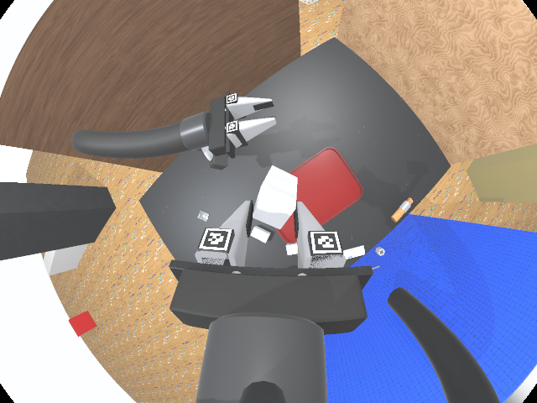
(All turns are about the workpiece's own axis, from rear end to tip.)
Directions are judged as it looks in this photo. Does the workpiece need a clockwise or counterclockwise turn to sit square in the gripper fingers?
Counterclockwise
